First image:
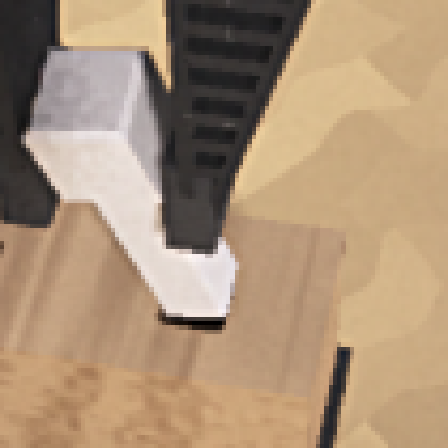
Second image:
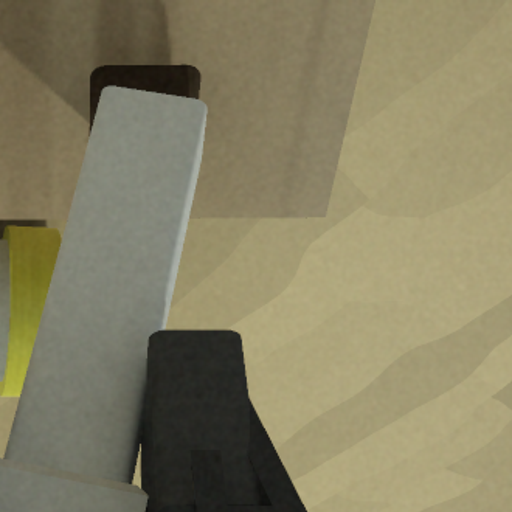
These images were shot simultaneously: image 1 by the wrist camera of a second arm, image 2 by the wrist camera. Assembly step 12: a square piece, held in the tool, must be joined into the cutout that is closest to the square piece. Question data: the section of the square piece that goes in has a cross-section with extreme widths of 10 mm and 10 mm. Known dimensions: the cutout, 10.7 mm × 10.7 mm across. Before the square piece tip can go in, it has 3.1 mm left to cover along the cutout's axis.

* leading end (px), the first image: (200, 287)
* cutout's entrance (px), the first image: (195, 301)
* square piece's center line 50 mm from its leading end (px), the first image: (97, 114)
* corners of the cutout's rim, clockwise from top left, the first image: (169, 269), (236, 280), (222, 333), (154, 322)
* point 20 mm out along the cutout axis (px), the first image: (194, 217)
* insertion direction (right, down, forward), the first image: [0.03, 0.58, 0.82]
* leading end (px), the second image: (152, 126)
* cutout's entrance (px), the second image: (143, 110)
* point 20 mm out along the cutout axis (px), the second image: (152, 256)
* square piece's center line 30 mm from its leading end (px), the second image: (86, 405)
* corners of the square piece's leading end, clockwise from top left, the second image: (101, 84), (208, 100), (200, 166), (102, 150)
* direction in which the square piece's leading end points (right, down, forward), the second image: [0.22, -0.88, 0.41]
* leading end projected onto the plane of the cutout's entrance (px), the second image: (151, 106)
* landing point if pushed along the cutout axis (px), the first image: (201, 299)
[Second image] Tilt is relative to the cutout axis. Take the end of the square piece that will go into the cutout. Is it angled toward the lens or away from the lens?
Toward the lens
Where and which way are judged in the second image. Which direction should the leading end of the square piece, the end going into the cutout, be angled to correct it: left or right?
left
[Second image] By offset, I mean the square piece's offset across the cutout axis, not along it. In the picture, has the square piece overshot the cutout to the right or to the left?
It has overshot to the right.
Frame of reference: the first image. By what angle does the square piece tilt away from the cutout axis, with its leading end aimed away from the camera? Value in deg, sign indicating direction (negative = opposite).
10
